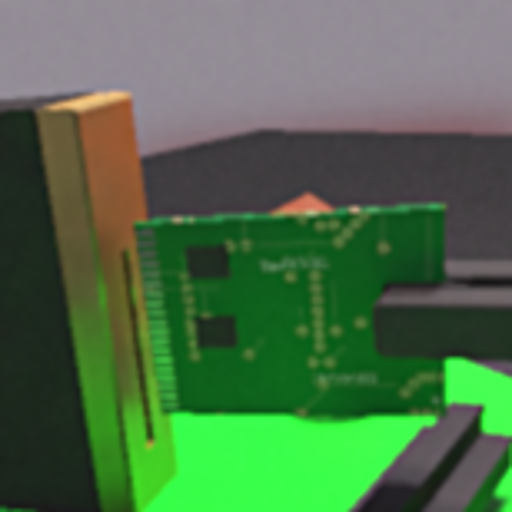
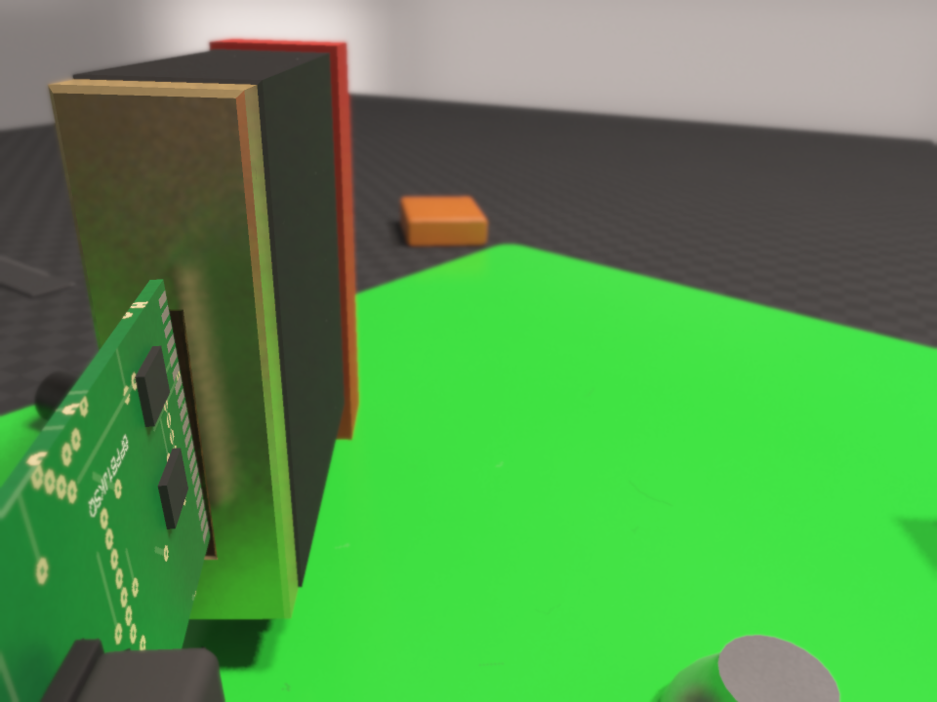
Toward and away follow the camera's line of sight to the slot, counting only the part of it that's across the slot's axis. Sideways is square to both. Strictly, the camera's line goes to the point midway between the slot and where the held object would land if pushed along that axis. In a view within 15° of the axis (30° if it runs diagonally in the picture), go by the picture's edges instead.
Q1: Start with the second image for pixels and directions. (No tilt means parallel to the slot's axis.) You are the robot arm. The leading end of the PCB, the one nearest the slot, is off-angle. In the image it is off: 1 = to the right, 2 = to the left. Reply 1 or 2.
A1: 2
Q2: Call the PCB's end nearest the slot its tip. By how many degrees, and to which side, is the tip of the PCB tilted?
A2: 5° to the left
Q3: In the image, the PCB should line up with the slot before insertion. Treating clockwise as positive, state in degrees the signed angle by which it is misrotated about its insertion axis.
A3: -2°
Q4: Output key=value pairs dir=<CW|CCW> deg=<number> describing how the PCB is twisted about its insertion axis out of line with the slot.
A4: dir=CCW deg=2
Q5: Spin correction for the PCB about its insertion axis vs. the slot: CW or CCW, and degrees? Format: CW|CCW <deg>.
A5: CW 2
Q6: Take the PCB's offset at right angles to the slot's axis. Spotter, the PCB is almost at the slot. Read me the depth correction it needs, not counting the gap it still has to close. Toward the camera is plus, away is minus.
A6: -5.4 mm
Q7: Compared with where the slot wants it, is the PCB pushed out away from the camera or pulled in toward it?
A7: Pulled in
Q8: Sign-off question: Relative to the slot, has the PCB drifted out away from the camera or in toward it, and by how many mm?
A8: In toward the camera, 5.4 mm
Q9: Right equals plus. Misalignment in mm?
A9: -2.7 mm
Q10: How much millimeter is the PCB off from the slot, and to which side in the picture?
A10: 2.7 mm to the left
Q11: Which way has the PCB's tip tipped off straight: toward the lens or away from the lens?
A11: Away from the lens, by 4°.
